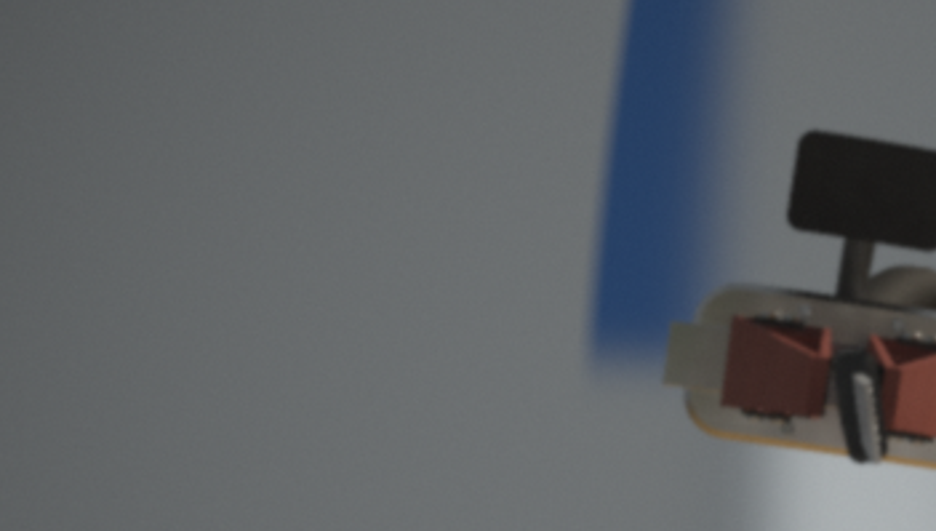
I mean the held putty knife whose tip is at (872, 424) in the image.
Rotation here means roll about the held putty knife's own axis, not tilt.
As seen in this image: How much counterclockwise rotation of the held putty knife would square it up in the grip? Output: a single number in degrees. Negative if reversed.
-17

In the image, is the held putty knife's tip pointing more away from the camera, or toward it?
toward

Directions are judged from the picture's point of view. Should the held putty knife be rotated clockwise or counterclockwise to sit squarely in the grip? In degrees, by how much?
clockwise, 17 deg

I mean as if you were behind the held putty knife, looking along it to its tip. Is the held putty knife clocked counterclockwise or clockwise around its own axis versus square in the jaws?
clockwise
